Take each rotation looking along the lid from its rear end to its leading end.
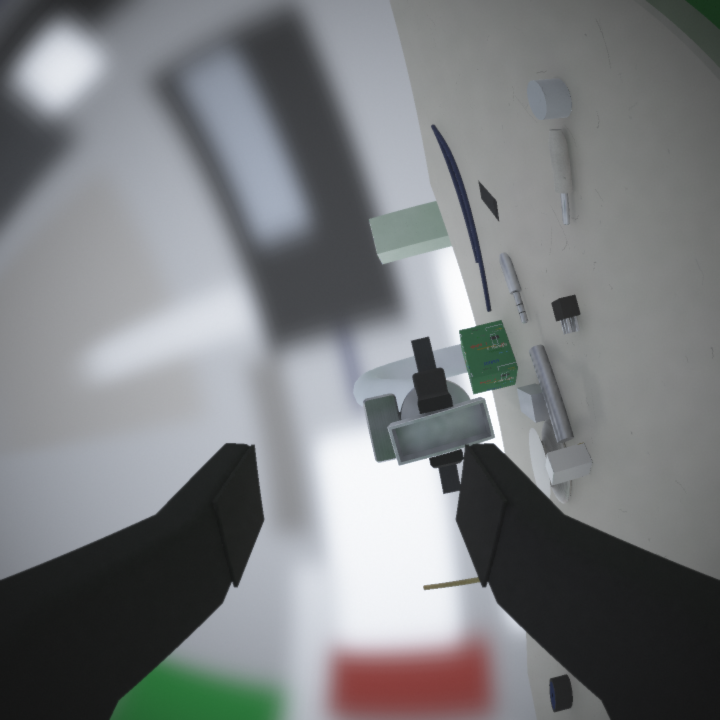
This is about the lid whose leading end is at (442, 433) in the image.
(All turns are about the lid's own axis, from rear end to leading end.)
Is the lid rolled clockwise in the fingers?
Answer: Yes
